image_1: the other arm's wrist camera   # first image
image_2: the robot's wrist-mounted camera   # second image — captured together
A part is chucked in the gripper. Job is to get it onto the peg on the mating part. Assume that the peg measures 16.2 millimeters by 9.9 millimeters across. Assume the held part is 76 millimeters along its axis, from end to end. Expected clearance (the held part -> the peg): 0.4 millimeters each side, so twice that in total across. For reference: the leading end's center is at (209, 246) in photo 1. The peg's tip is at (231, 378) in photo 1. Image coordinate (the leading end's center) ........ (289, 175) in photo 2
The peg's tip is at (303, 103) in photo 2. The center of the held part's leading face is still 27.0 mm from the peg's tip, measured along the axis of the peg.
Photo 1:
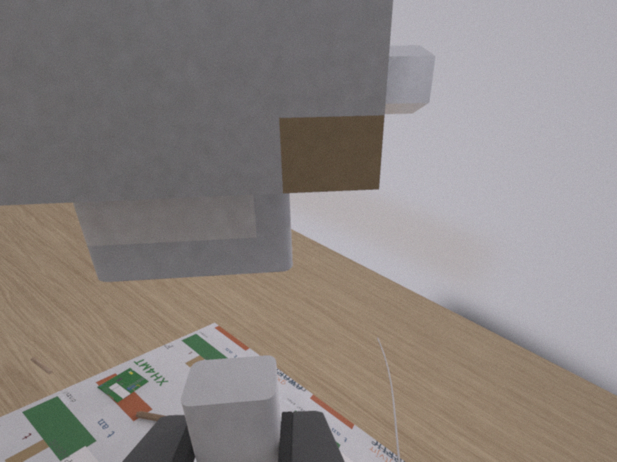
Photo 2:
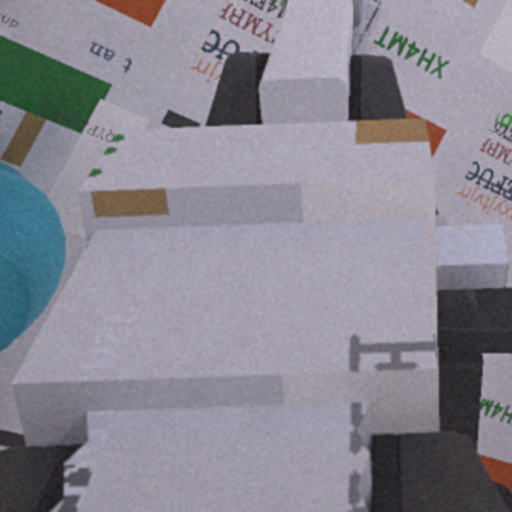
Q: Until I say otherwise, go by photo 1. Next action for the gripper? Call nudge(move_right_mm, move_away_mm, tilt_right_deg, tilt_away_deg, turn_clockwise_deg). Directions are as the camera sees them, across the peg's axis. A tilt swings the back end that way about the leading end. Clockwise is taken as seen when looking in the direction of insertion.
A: nudge(0.1, 0.0, 0, 0, 0)
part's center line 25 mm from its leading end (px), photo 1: (179, 53)
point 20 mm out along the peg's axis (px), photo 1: (216, 286)
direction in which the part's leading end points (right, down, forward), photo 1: [0.02, 0.91, 0.41]
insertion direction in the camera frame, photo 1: [0.02, 0.91, 0.41]
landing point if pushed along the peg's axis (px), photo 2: (303, 103)
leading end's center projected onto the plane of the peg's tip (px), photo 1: (230, 378)
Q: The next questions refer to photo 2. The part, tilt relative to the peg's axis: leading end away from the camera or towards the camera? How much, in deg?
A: away, 0.2°
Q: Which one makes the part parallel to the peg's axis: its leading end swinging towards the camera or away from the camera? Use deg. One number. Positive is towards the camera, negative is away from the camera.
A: 0.2
